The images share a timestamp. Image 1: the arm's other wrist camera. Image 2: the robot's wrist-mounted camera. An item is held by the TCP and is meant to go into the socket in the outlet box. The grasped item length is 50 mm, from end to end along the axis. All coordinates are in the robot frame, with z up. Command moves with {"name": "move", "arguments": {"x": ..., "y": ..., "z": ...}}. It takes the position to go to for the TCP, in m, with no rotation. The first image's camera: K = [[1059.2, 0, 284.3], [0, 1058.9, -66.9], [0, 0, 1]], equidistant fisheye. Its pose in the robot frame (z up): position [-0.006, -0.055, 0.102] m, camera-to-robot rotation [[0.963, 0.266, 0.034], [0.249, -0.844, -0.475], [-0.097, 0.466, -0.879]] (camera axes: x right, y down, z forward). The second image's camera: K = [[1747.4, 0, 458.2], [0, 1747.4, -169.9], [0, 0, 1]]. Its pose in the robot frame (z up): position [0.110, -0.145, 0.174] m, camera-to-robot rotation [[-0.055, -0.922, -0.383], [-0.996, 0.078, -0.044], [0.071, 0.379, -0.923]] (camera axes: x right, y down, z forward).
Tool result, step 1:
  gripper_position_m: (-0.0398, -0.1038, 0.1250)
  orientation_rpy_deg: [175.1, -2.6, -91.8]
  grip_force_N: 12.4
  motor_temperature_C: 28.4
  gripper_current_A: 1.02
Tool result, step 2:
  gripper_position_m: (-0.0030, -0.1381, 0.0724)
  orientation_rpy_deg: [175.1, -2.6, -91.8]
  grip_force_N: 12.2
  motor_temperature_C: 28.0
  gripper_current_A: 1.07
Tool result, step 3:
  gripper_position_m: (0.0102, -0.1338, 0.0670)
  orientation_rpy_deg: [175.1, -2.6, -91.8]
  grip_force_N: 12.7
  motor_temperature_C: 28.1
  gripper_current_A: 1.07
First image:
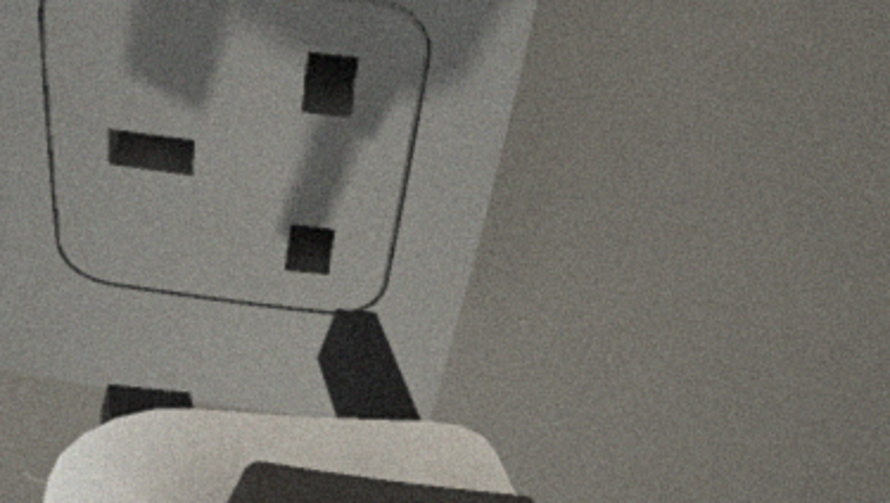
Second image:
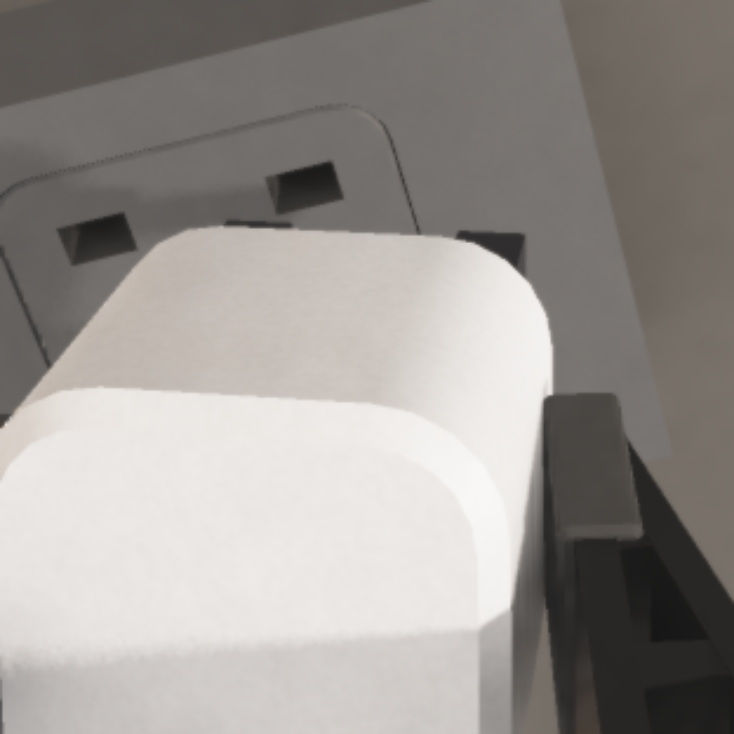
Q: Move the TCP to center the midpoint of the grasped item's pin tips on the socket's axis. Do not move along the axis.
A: {"name": "move", "arguments": {"x": 0.0046, "y": -0.1181, "z": 0.0670}}
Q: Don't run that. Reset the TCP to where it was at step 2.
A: {"name": "move", "arguments": {"x": -0.0030, "y": -0.1381, "z": 0.0724}}
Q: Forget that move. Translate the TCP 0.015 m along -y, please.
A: {"name": "move", "arguments": {"x": 0.0102, "y": -0.1488, "z": 0.0670}}
